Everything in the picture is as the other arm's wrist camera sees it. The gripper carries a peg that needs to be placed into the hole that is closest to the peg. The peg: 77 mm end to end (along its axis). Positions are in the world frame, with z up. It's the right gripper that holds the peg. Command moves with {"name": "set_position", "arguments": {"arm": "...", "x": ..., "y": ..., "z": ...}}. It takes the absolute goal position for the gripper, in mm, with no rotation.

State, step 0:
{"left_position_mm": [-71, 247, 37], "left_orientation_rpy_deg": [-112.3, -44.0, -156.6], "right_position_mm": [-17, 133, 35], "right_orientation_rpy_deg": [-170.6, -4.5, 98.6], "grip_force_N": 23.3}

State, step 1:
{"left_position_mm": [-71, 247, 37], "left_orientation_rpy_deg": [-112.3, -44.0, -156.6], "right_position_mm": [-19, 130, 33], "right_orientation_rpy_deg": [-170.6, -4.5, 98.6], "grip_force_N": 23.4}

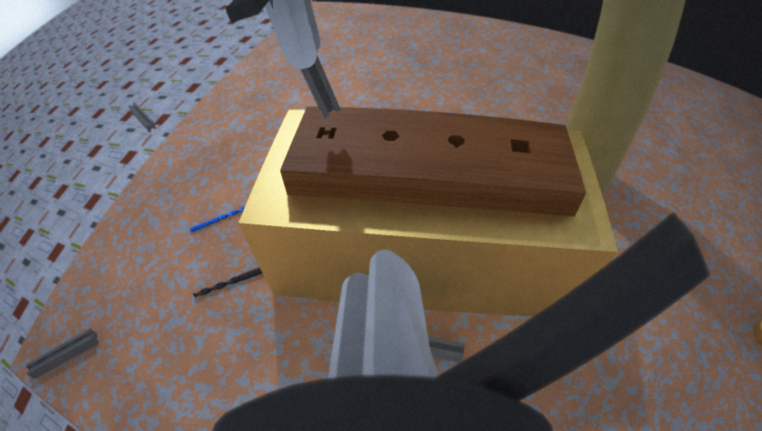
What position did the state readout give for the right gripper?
[-19, 130, 33]

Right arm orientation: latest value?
[-170.6, -4.5, 98.6]
